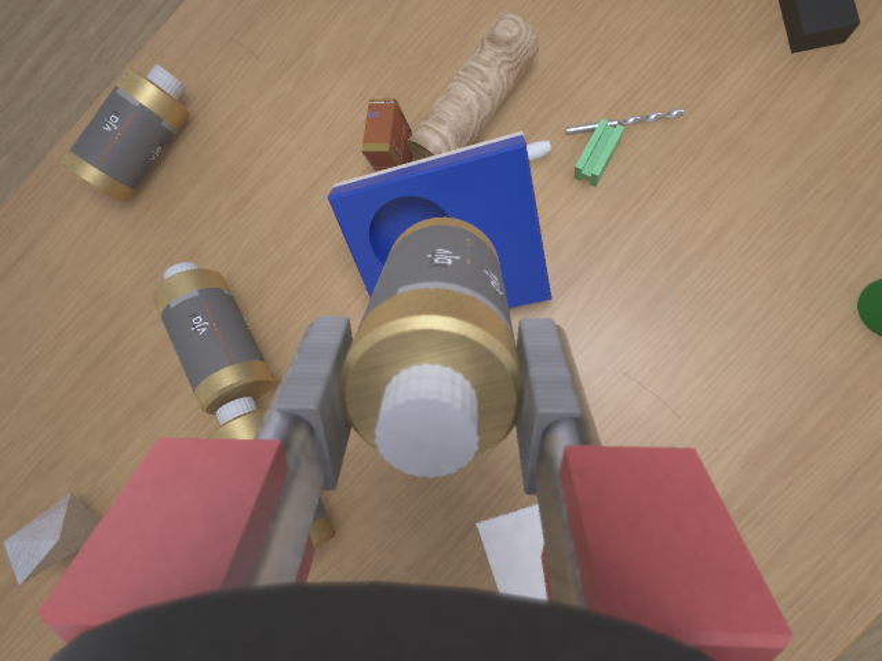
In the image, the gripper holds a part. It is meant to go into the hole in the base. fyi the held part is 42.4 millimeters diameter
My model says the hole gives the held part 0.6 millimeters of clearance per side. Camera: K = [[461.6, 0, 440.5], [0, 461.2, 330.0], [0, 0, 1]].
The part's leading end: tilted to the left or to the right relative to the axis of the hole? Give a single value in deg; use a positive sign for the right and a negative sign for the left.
1
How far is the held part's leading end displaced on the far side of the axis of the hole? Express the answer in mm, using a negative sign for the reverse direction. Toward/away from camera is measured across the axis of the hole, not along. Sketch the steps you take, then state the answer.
Leading end at x=443, y=271, hole at x=412, y=238
Gap along the axis ≈ 60.7 mm
Pushed straight in, it lands at x=447, y=212
Its miss has a component of 31.0 px nearer to the camera
Scale that way ≈ 1.91 px/mm
Offset = 31.0 / 1.91 = 16.2 mm
So: -16.2
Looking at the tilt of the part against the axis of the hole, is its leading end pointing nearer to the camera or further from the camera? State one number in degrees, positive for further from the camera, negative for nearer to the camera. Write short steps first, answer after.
Leading end at x=443, y=271
50 mm back along its center line: x=436, y=336
If it were straight, that would be at x=438, y=352
The difference has a component of 15.6 px nearer to the camera
At about 2.78 px/mm, that's 15.6 / 2.78 = 5.6 mm
Its rear end leans asin(5.6 / 50) = 6° that way, so its leading end points further from the camera
So: 6
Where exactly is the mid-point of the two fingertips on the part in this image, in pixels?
x=434, y=357
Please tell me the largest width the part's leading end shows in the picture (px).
101 px
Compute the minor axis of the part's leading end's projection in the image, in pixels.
94 px
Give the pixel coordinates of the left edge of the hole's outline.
x=369, y=231
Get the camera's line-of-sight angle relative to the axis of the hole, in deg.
25 degrees
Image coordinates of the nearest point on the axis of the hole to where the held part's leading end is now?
x=399, y=301
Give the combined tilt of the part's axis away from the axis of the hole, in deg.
7 degrees
